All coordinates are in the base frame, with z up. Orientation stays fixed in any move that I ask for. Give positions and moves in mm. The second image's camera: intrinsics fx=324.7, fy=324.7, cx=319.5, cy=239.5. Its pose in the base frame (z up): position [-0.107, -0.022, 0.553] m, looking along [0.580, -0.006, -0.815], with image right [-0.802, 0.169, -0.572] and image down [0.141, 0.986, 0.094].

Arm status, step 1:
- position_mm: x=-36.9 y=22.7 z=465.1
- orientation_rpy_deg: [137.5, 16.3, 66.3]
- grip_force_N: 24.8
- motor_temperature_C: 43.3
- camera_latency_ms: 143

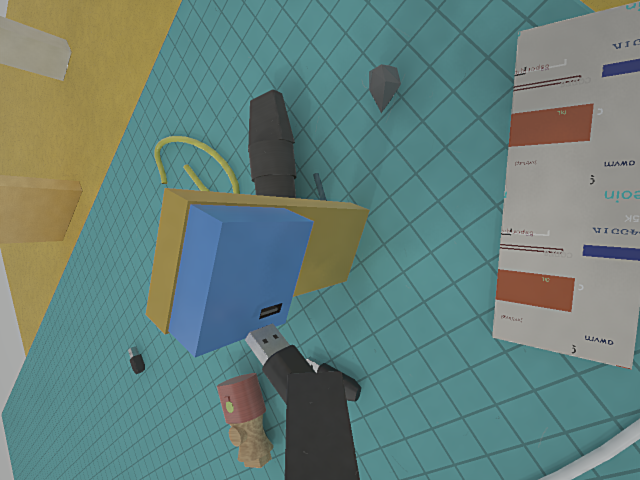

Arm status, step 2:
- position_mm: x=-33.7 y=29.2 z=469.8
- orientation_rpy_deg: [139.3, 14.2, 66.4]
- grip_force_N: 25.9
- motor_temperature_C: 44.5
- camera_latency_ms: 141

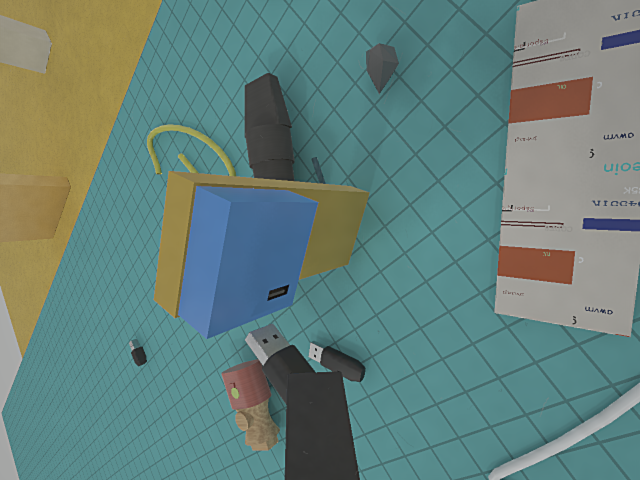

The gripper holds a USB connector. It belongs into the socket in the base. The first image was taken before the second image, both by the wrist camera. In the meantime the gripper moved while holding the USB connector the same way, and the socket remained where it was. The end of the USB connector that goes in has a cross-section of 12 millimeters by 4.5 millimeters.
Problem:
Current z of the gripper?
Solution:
469.8 mm

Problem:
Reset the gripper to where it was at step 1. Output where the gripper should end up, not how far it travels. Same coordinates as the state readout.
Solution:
x=-36.9 y=22.7 z=465.1
